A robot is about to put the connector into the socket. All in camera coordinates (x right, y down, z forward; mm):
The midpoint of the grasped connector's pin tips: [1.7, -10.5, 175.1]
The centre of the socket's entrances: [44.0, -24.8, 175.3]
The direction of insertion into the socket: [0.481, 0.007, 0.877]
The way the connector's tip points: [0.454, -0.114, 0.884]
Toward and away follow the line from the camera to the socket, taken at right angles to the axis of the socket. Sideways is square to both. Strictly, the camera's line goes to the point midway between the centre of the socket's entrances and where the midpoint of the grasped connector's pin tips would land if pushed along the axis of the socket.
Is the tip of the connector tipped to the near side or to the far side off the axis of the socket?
far side
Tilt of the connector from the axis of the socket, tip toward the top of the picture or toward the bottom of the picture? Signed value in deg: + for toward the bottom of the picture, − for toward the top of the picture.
-6
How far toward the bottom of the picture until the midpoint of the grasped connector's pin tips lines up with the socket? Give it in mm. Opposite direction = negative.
-24.3
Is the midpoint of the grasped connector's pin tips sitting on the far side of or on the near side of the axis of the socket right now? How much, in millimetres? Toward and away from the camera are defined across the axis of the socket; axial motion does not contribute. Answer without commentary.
far side, 31.5 mm
